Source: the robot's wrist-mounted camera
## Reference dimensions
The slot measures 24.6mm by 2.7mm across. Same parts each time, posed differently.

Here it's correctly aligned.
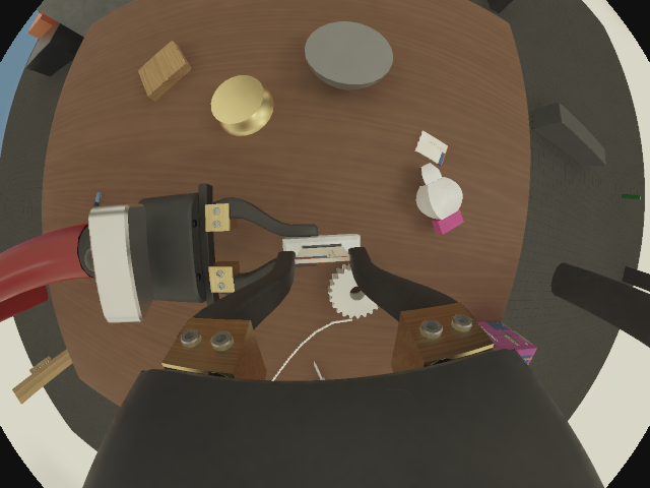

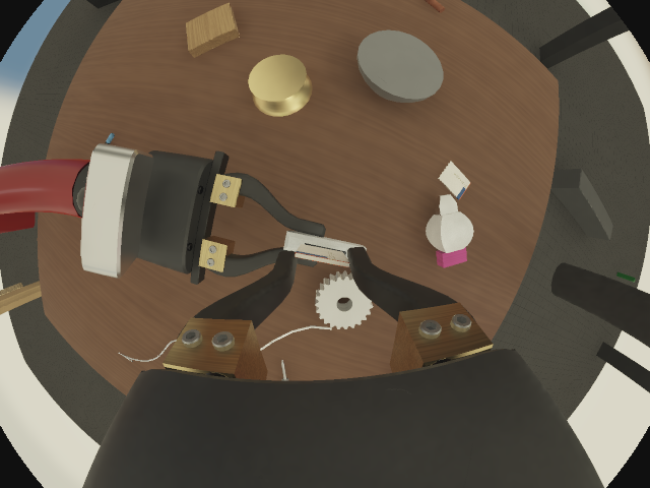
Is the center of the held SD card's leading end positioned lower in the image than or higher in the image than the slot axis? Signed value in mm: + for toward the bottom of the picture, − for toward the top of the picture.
-0.3
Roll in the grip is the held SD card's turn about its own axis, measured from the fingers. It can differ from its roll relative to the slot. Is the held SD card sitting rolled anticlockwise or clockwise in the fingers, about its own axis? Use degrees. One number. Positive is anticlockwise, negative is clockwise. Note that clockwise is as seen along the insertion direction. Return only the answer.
-14
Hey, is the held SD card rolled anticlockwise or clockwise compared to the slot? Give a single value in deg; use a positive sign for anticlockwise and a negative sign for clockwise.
+1
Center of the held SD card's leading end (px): (321, 249)
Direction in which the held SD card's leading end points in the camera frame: [-0.02, -0.11, 0.99]

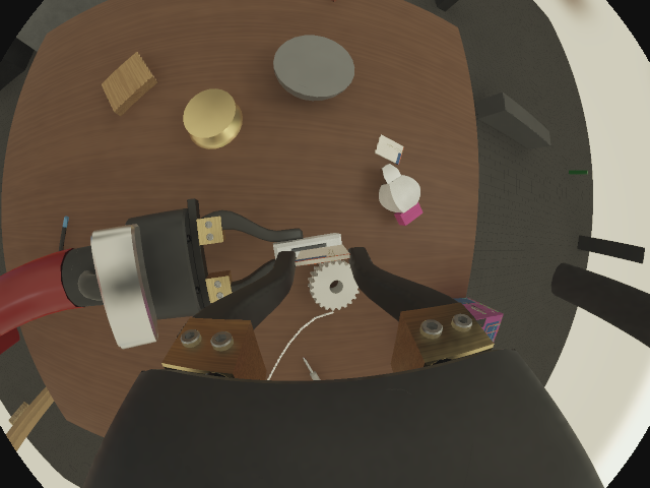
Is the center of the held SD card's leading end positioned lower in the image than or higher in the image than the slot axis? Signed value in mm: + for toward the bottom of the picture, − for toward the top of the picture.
-2.4
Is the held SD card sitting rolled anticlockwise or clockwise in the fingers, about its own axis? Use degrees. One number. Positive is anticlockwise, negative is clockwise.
+5
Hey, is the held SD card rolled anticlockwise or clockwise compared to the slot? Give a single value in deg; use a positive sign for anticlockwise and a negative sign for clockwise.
+1
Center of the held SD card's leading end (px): (321, 249)
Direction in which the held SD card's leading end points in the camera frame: [-0.02, -0.12, 0.99]

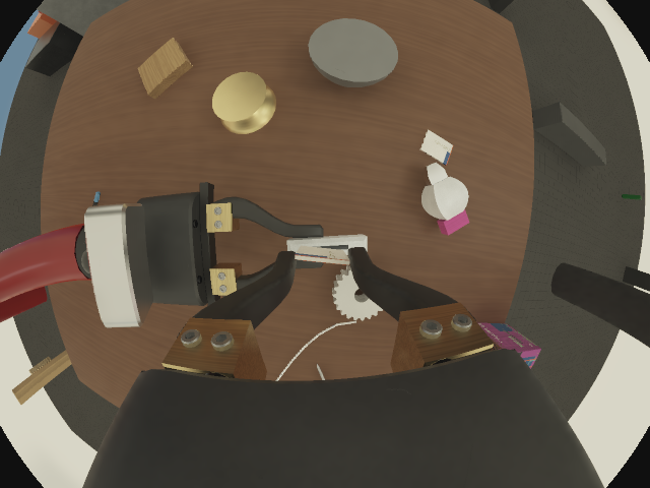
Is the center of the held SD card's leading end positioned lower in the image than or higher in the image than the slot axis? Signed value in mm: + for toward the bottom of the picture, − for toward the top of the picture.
+0.1
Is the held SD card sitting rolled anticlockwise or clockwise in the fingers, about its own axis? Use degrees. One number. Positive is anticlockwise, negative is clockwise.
-9
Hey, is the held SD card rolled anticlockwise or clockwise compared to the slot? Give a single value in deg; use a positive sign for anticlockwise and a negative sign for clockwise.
-9
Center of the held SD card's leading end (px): (321, 249)
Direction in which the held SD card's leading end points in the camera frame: [-0.02, -0.12, 0.99]

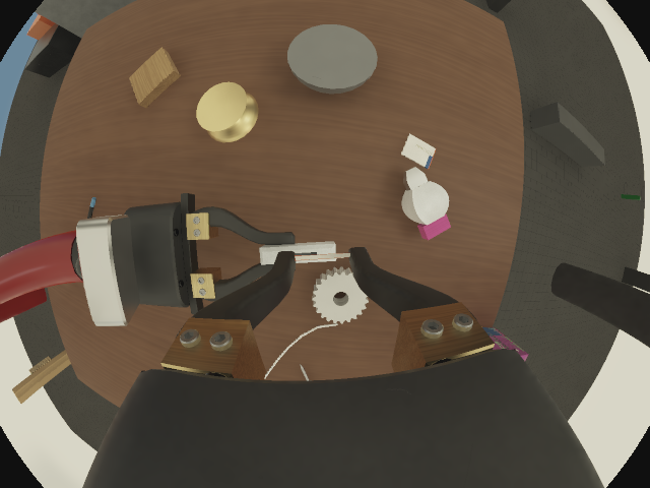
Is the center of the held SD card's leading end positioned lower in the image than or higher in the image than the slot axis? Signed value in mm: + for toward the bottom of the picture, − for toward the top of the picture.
-0.5
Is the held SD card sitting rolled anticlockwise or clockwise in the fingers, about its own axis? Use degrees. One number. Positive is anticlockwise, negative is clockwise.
0
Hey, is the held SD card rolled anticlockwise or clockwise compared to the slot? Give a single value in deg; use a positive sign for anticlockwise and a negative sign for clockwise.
0
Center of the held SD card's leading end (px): (319, 257)
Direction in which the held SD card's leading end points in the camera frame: [-0.08, 0.07, 0.99]

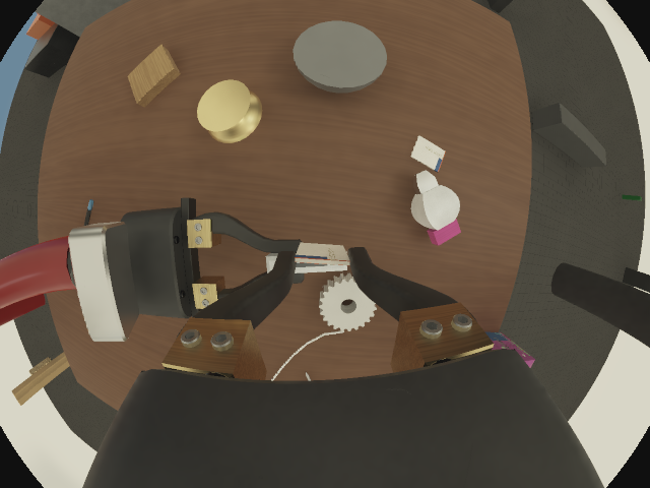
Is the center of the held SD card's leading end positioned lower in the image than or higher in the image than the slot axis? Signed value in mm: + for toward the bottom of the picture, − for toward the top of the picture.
-11.2
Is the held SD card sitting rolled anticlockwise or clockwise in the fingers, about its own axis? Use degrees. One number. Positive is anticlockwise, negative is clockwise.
-7
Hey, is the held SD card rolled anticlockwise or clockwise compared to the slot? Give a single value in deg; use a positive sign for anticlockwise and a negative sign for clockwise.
-7
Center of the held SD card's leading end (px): (321, 245)
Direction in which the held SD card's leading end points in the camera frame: [-0.03, -0.21, 0.98]

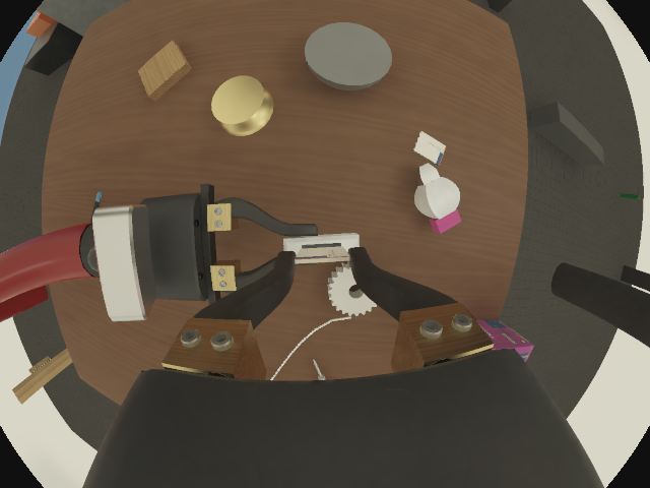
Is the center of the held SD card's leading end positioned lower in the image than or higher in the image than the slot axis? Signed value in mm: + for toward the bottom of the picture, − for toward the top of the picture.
0.0
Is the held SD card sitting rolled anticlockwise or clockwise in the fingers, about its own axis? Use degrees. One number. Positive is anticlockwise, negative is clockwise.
0
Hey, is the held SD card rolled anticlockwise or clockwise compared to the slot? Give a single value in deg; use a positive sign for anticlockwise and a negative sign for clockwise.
0
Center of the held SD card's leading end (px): (321, 249)
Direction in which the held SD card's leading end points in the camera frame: [-0.02, -0.12, 0.99]

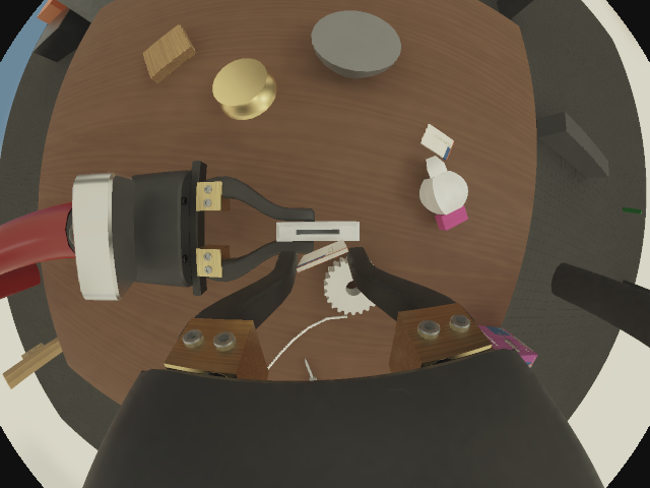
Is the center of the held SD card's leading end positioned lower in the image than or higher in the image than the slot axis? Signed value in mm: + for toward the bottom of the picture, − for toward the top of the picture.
+9.6
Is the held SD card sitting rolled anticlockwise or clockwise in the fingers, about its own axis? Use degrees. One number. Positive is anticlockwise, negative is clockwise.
+20
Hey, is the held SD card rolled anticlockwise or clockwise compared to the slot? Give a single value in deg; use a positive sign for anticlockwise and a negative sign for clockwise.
+23
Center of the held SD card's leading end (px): (323, 249)
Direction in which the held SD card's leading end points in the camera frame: [0.02, -0.13, 0.99]
